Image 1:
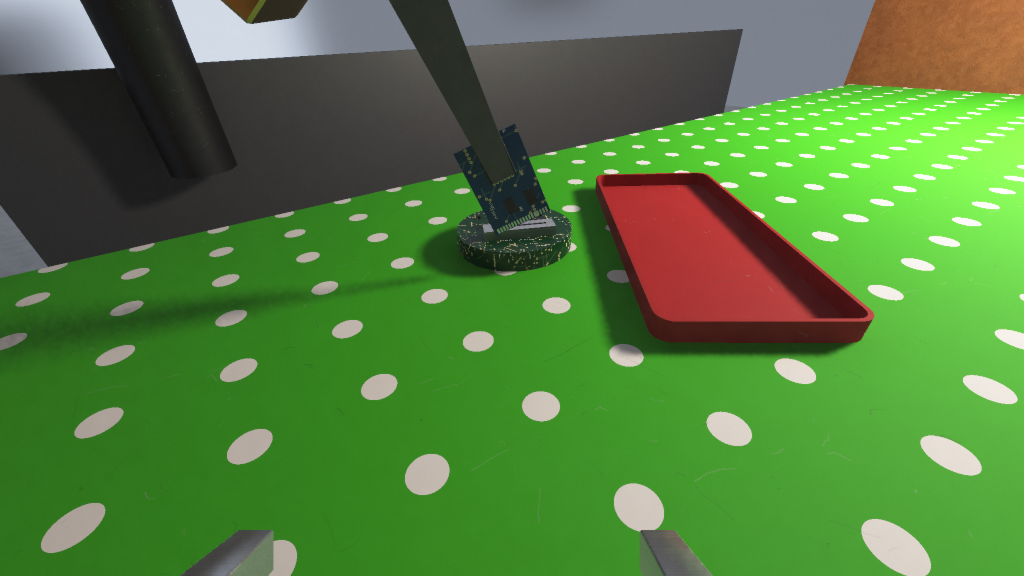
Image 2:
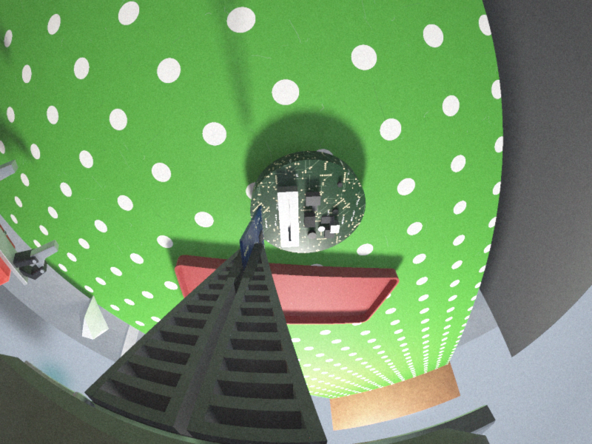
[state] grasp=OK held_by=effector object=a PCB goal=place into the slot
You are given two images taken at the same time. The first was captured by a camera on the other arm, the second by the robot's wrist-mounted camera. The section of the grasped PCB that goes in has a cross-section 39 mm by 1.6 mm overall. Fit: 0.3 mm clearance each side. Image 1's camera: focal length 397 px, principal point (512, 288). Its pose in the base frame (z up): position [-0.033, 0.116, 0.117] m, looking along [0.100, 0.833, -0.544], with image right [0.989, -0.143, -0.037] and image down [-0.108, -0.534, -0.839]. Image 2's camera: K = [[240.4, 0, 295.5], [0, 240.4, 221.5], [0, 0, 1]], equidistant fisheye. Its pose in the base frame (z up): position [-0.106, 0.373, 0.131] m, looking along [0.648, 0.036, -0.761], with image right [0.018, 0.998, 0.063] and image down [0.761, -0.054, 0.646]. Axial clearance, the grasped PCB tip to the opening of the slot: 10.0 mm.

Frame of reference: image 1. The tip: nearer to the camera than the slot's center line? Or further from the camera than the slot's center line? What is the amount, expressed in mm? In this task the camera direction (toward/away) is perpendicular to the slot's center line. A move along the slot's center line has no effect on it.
18.4 mm nearer
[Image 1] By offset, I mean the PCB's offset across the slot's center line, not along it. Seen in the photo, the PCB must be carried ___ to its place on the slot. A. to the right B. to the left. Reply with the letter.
B
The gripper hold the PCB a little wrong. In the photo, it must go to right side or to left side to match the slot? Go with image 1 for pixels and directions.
Left side
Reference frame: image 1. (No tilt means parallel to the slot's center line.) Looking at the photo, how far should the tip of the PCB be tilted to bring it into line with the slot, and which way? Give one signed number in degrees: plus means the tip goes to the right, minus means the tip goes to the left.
-21°
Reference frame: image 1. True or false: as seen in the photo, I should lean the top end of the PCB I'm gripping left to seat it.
False
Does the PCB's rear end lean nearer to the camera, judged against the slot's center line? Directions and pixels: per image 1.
Yes
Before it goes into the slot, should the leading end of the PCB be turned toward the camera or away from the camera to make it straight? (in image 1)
toward
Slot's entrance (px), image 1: (518, 225)
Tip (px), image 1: (522, 222)
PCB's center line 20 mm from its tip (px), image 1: (510, 196)
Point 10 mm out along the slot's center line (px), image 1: (518, 211)
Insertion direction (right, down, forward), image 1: [0.04, 0.84, 0.54]
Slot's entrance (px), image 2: (289, 221)
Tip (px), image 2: (262, 232)
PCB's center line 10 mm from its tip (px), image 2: (260, 238)
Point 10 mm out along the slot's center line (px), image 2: (289, 231)
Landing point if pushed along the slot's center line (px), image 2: (262, 223)
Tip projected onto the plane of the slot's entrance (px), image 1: (523, 236)
